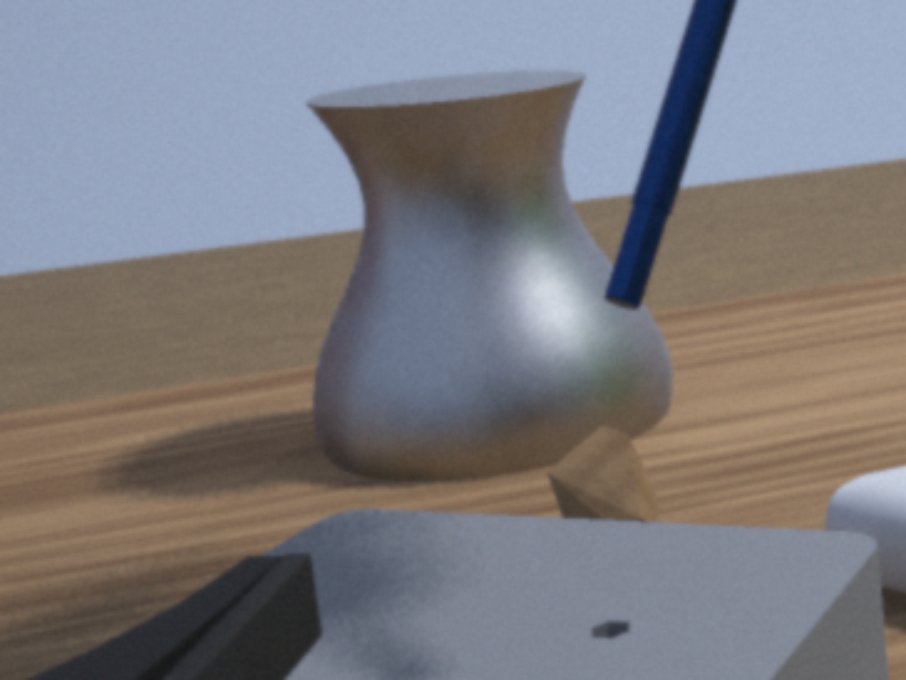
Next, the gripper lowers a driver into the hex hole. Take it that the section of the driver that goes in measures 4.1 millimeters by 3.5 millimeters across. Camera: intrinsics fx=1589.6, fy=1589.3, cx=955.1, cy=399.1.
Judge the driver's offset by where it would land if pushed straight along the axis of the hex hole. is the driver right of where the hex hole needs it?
yes
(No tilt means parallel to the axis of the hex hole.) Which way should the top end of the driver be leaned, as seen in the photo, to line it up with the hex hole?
Left
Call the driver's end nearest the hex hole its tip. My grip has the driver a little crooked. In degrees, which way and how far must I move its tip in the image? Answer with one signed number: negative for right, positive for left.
-24°
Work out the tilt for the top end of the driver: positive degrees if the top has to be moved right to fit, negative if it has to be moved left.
-24°
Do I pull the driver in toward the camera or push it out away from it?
Push it out away from the camera, 3 mm.
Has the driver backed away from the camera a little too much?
No
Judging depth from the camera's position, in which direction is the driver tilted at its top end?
Away from the camera's position
